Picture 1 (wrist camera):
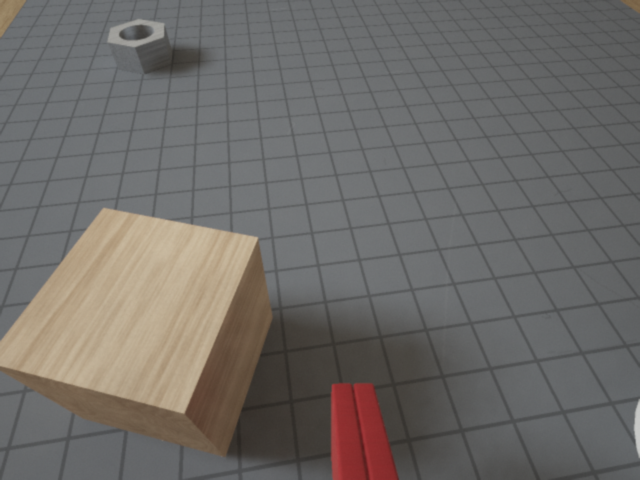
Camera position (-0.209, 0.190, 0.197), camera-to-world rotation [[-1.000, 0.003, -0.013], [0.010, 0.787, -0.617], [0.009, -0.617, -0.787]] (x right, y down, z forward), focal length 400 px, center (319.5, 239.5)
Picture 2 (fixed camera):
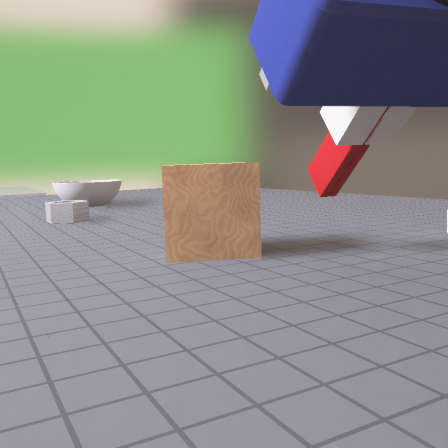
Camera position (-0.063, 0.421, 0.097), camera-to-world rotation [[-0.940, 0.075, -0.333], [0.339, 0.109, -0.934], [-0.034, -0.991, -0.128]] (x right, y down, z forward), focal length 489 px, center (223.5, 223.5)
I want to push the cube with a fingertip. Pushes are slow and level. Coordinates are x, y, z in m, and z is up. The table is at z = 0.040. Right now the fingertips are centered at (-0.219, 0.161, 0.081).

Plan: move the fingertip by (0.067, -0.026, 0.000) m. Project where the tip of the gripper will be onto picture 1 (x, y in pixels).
(132, 330)

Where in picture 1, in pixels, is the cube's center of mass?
(165, 333)

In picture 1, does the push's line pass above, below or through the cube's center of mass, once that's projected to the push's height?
Below it

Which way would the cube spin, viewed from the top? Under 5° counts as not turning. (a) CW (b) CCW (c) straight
a

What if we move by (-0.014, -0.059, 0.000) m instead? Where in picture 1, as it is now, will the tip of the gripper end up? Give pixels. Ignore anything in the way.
(380, 246)

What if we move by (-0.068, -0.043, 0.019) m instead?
(570, 248)

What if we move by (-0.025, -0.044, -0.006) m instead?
(413, 290)

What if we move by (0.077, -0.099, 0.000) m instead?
(155, 171)

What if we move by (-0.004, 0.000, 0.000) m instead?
(367, 417)

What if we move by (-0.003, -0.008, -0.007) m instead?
(359, 396)
